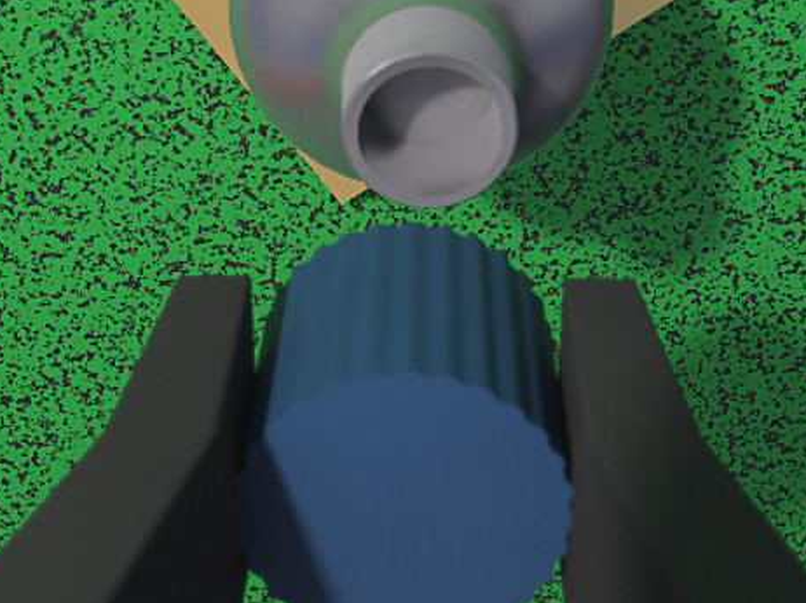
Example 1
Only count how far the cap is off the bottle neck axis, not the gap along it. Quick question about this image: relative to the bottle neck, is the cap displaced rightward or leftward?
It's displaced leftward.

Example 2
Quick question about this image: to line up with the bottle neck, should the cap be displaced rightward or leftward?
It should be displaced rightward.

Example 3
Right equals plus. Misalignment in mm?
-3.3 mm

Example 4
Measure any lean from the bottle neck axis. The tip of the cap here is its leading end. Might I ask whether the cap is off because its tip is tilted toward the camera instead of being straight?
No

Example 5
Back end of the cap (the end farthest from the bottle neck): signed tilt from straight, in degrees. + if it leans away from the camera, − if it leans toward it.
-2°

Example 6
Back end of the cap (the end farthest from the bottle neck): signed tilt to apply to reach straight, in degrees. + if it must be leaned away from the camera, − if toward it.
2°

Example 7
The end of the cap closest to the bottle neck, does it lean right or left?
It leans right.

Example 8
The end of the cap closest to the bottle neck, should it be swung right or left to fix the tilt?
It should be swung left.

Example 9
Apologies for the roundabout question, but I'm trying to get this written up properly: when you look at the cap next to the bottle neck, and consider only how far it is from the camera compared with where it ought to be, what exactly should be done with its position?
Move it closer to the camera
